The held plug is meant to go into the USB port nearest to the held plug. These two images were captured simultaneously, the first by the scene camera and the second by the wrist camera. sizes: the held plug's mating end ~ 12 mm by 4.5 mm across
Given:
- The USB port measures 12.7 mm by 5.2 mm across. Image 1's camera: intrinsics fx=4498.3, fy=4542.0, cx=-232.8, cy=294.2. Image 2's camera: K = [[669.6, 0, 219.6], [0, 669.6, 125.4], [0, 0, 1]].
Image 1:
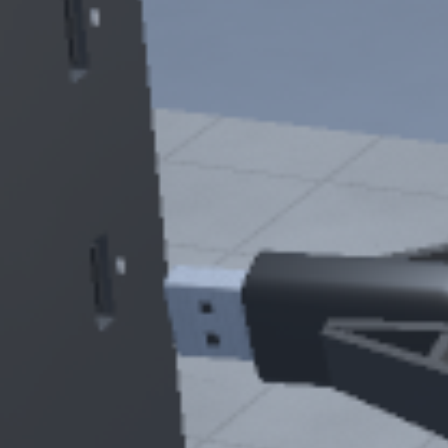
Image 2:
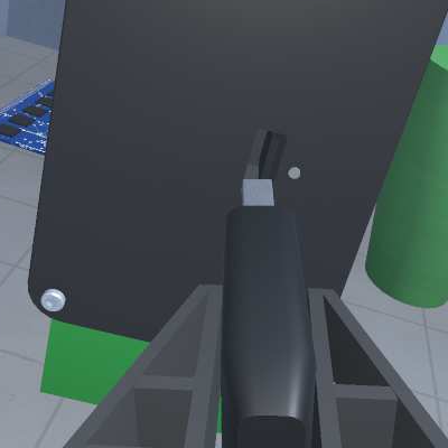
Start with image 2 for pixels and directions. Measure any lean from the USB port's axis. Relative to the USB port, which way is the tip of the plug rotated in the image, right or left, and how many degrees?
Left, 3 degrees
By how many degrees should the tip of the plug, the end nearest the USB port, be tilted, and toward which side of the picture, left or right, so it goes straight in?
3° to the right
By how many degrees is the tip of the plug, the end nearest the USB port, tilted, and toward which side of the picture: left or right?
3° to the left
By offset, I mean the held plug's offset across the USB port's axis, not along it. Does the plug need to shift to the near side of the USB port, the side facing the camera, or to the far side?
near
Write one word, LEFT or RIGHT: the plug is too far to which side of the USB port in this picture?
LEFT
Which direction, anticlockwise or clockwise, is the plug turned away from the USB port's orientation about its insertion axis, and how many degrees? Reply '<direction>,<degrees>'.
anticlockwise,14
